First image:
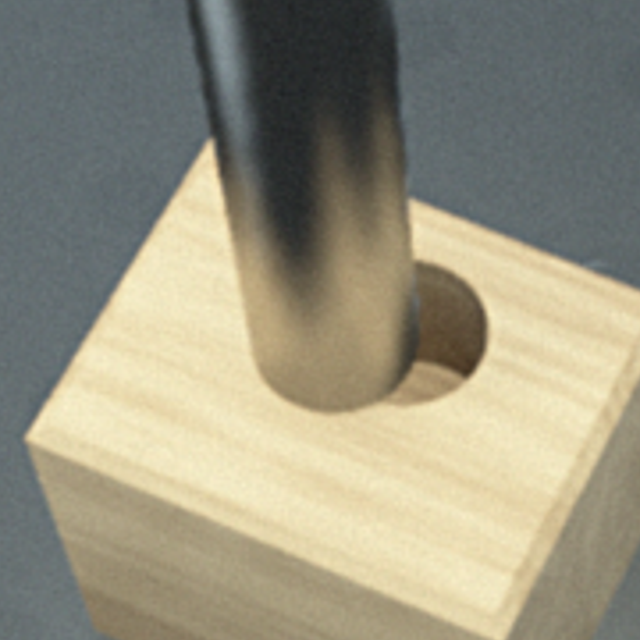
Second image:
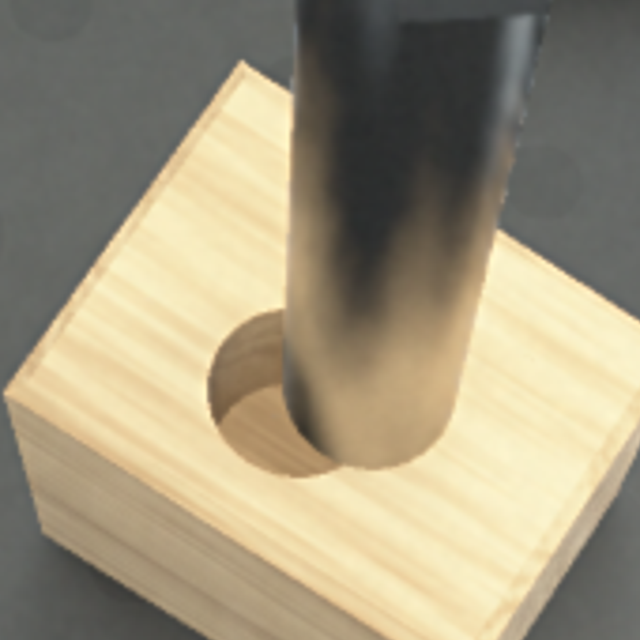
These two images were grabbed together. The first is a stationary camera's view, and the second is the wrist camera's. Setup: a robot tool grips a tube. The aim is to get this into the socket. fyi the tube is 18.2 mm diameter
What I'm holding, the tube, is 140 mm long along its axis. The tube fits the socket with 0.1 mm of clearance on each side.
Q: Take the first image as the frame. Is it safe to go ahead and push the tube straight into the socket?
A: No. Shift the tube 8 mm right and 1 mm away from the camera. Then push it straight in.
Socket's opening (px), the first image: (404, 331)
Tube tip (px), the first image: (334, 339)
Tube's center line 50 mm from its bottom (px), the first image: (298, 59)
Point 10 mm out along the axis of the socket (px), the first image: (400, 283)
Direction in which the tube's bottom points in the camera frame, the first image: [-0.01, 0.40, 0.91]
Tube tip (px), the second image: (369, 385)
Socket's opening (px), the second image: (296, 392)
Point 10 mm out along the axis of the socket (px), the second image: (298, 357)
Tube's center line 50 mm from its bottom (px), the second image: (397, 179)
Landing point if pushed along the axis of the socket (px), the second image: (369, 389)
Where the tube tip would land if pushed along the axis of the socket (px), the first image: (335, 344)

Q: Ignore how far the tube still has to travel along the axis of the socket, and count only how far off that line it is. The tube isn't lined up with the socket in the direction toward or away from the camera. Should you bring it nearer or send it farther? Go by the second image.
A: Nearer
